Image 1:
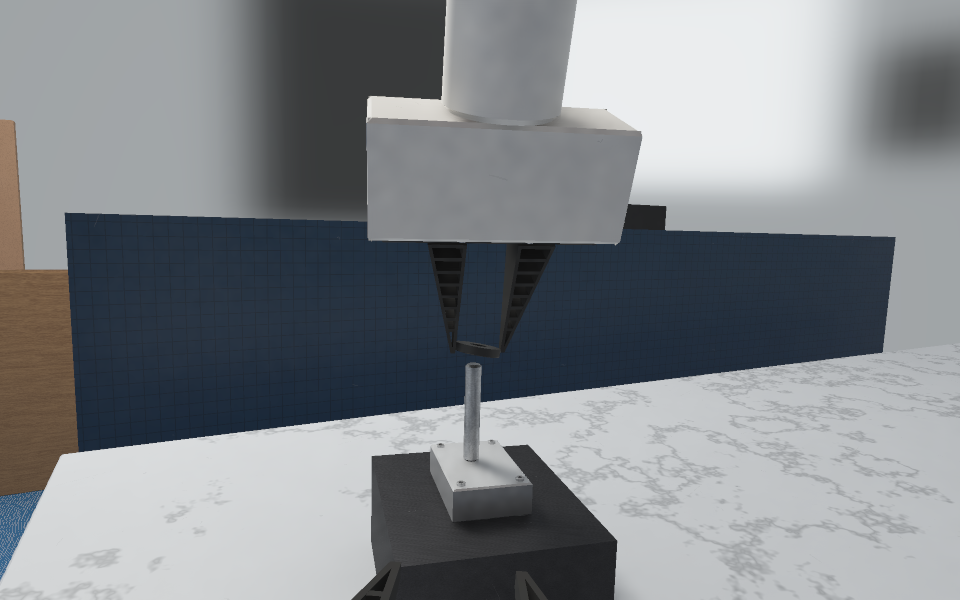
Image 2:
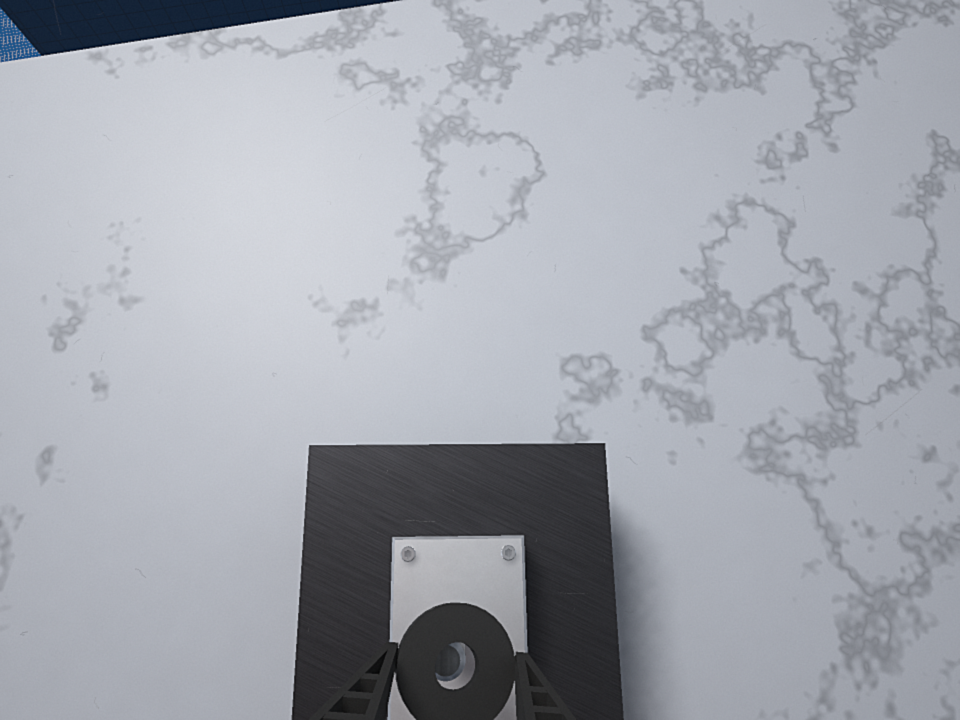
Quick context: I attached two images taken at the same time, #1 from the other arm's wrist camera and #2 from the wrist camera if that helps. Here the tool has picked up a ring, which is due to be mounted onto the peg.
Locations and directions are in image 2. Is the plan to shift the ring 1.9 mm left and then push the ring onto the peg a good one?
Not yet. Swing the ring's tail end 10 degrees left and 4 degrees toward the bottom of the picture, pivoting on its leading end. Then make that move, and guide it straight on.
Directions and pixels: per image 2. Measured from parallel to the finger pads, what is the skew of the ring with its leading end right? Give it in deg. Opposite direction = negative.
-10
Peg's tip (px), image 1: [473, 363]
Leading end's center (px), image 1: [476, 353]
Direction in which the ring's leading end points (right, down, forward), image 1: [-0.18, 0.98, 0.01]
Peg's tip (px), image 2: [445, 660]
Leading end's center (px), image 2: [453, 664]
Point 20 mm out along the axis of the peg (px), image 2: [443, 677]
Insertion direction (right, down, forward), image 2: [-0.03, 0.28, 0.96]
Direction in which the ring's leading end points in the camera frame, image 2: [-0.21, 0.34, 0.92]
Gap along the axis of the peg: 6.1 mm
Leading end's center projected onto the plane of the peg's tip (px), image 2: [453, 660]
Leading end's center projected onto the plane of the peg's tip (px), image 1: [476, 363]
